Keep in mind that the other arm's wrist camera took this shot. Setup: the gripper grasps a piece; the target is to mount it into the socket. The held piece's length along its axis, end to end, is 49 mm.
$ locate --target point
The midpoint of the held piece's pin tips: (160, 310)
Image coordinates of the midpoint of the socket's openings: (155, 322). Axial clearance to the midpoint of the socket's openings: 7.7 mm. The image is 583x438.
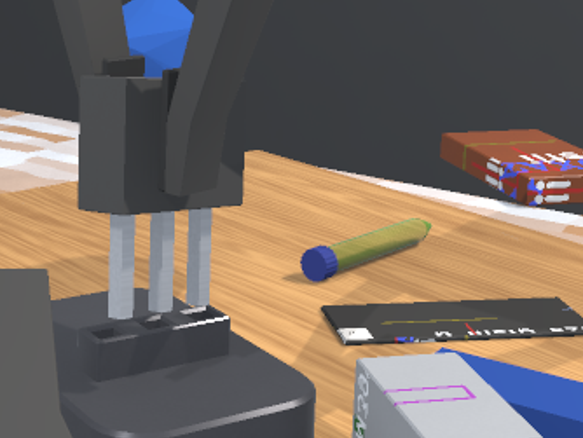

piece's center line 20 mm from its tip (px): (162, 217)
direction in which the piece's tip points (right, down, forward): [-0.03, 0.99, 0.12]
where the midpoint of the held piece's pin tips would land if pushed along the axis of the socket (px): (160, 344)

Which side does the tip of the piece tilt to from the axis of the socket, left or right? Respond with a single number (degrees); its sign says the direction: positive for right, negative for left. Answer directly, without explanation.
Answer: -1

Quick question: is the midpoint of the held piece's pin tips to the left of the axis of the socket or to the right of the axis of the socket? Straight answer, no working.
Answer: right

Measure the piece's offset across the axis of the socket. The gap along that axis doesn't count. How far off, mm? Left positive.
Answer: -1 mm

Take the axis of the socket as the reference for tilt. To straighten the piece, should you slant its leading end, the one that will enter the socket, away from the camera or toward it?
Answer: away

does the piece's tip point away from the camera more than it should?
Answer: no

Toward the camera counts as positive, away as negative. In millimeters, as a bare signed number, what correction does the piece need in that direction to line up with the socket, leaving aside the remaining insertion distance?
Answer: -13

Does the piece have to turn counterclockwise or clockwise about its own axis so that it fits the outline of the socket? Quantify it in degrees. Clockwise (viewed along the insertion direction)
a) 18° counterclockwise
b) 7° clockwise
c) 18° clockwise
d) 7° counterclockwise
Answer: c
